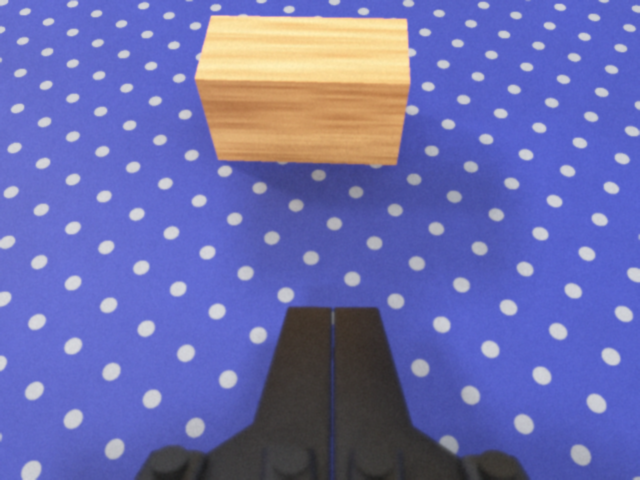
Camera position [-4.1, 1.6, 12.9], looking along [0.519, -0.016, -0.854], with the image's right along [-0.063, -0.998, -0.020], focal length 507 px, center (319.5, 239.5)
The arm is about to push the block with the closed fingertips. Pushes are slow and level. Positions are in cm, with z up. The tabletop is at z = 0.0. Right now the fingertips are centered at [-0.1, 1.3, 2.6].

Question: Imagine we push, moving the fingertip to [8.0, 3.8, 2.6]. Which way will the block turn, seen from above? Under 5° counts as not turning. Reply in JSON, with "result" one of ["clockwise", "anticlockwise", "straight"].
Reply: {"result": "clockwise"}

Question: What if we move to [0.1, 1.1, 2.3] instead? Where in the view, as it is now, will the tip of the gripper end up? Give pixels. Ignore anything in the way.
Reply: [339, 323]

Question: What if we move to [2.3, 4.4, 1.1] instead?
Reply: [209, 270]

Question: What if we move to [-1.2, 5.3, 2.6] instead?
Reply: [138, 395]

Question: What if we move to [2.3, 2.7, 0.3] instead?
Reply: [277, 282]

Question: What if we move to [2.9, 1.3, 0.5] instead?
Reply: [324, 255]
